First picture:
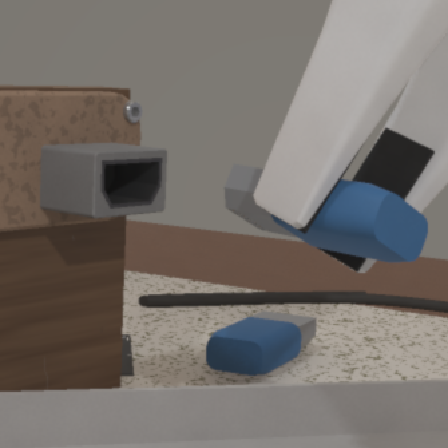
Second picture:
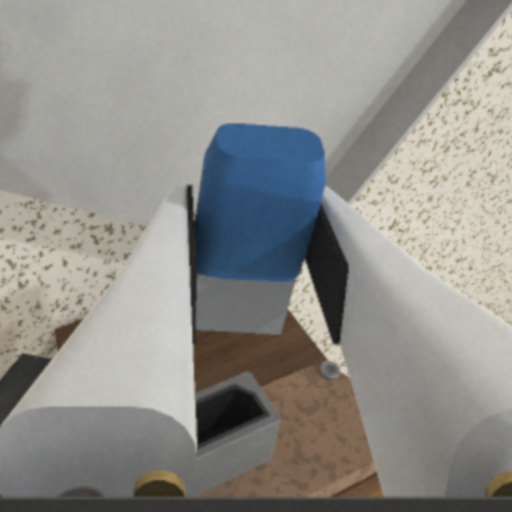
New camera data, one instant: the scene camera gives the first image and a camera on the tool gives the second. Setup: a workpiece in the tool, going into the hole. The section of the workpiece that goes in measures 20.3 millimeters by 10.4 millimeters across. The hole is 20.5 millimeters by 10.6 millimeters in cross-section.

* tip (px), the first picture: [250, 199]
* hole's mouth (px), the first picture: [131, 182]
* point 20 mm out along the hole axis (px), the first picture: [187, 190]
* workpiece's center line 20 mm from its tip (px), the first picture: [310, 211]
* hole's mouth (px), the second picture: [221, 413]
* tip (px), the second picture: [233, 315]
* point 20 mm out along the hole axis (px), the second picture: [226, 369]
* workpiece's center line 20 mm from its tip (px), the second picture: [247, 250]
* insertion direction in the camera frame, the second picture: [-0.02, 0.74, 0.68]
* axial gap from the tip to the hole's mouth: 41.0 mm
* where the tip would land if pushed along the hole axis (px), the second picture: [221, 413]
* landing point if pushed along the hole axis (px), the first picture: [132, 182]
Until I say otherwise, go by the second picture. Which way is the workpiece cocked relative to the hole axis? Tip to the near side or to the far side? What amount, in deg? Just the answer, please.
near side, 3.6 degrees
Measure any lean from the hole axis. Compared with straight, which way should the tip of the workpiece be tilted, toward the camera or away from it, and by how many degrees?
Away from the camera, 3.6°
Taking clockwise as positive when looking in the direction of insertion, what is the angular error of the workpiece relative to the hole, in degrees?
26.6°
